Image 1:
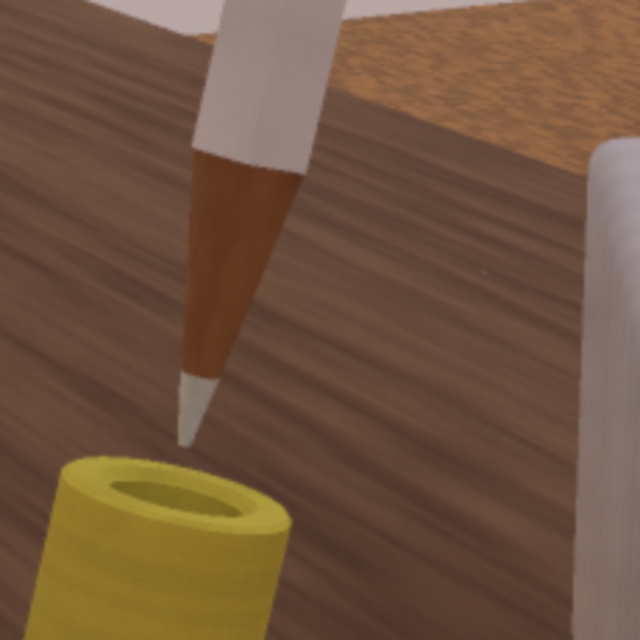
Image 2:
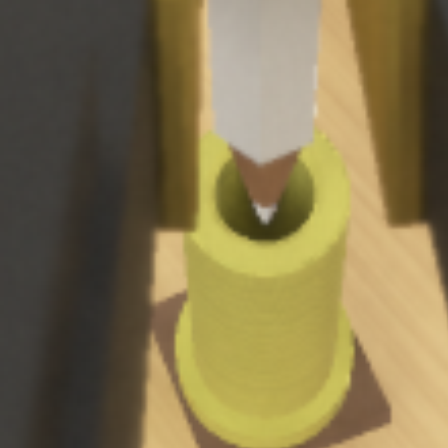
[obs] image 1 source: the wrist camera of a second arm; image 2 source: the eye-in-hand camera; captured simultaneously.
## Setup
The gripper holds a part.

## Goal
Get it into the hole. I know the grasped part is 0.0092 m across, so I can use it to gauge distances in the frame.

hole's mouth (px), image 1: [177, 491]
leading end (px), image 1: [183, 444]
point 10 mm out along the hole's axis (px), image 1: [210, 351]
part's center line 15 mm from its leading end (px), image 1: [231, 237]
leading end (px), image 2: [265, 216]
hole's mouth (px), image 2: [264, 189]
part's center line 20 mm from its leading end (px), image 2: [265, 115]
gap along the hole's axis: 2.5 mm
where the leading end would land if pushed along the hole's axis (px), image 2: [265, 227]
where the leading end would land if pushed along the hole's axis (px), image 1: [176, 478]
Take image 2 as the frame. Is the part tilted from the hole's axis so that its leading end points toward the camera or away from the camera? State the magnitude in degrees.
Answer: 0.0°
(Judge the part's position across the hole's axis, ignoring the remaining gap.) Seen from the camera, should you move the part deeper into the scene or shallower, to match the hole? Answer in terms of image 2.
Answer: Deeper
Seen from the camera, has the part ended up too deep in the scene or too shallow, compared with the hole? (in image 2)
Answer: Too shallow
